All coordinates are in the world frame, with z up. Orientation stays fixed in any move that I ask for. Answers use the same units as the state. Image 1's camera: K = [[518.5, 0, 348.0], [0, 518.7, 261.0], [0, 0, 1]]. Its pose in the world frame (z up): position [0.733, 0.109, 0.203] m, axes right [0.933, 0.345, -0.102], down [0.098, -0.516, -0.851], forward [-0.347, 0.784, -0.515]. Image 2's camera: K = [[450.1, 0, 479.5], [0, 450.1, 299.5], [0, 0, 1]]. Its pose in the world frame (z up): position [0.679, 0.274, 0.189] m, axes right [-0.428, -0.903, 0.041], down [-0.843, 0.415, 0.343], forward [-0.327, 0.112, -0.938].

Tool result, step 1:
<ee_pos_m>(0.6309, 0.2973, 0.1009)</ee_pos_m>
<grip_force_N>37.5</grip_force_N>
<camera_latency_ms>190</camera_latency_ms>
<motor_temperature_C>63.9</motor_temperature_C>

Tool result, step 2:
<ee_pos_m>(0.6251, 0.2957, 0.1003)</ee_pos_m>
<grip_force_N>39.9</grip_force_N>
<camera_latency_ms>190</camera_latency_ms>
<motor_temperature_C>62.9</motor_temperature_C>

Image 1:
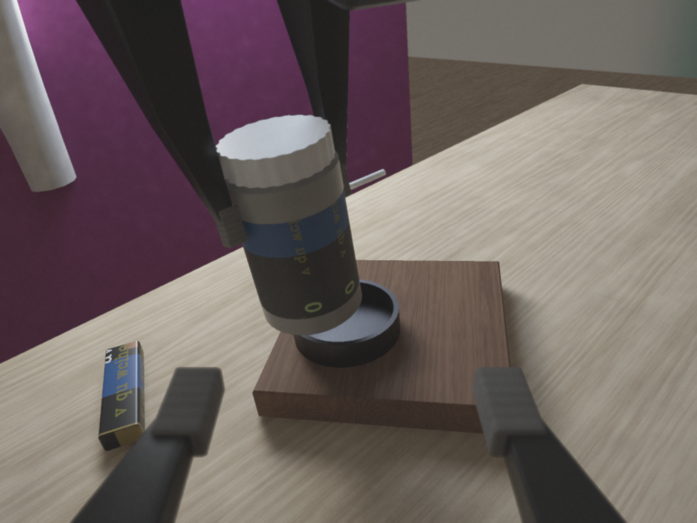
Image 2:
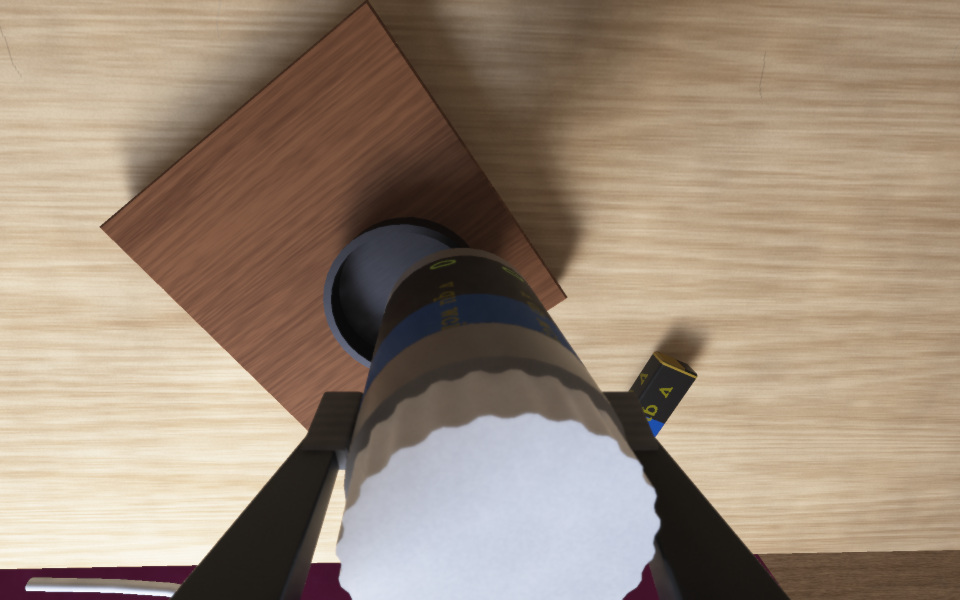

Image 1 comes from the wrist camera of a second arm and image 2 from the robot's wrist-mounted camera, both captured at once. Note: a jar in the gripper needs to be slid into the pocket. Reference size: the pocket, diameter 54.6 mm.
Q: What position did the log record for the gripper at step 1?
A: (0.6309, 0.2973, 0.1009)
